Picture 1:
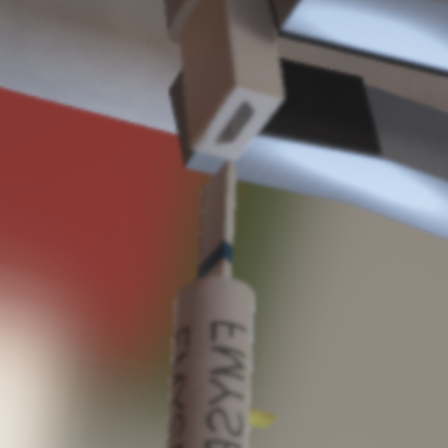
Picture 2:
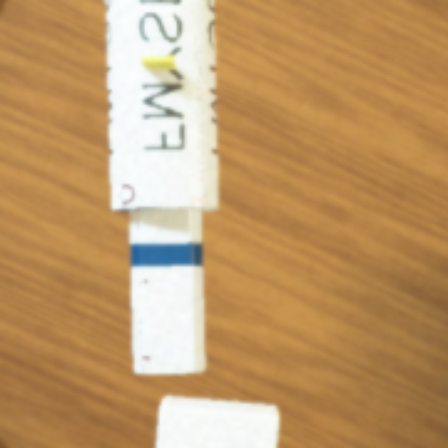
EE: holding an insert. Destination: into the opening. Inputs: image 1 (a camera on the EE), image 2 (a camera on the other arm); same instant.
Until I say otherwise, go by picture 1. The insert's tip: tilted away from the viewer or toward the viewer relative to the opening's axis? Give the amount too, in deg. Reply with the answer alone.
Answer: 3° toward
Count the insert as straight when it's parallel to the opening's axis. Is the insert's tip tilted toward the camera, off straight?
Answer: Yes.
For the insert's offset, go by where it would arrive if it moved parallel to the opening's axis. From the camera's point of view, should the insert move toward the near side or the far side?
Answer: Toward the near side.
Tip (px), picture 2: (169, 372)
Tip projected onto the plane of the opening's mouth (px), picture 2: (166, 401)
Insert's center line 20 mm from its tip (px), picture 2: (164, 188)
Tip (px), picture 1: (220, 175)
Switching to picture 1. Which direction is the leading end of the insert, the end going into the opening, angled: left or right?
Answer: right
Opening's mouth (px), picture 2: (220, 405)
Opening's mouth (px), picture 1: (236, 125)
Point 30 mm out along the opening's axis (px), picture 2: (246, 129)
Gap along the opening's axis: 3.2 mm
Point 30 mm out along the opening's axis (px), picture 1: (260, 335)
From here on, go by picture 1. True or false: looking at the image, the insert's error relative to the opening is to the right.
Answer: False
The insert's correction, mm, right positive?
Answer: 2.6 mm
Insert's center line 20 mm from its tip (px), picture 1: (213, 316)
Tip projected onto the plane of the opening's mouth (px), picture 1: (218, 155)
